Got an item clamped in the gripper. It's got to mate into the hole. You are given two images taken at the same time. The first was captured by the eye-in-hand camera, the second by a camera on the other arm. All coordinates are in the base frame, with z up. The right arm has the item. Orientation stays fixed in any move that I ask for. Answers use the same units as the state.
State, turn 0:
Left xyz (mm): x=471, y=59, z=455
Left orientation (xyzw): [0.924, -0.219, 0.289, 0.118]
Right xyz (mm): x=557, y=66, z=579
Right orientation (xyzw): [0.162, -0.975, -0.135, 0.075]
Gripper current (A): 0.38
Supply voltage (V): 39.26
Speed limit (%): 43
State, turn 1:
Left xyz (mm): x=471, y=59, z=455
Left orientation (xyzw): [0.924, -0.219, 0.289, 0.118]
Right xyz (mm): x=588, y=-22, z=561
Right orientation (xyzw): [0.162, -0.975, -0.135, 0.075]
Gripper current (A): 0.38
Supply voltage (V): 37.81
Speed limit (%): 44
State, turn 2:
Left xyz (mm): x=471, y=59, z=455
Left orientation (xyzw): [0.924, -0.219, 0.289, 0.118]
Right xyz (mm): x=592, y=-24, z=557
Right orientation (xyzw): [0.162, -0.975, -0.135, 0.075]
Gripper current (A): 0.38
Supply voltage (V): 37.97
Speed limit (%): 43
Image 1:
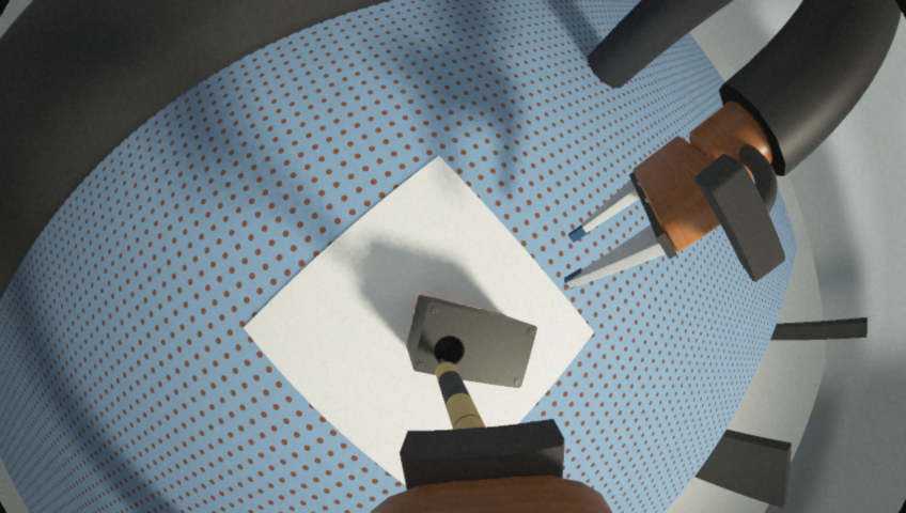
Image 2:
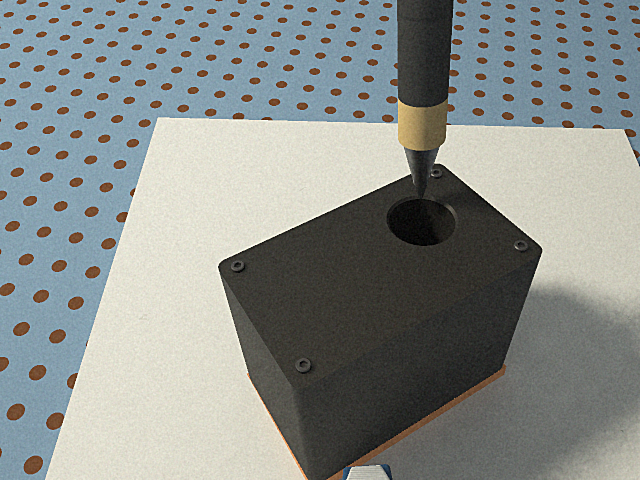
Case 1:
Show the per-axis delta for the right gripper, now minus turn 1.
x=4, y=-2, z=-4
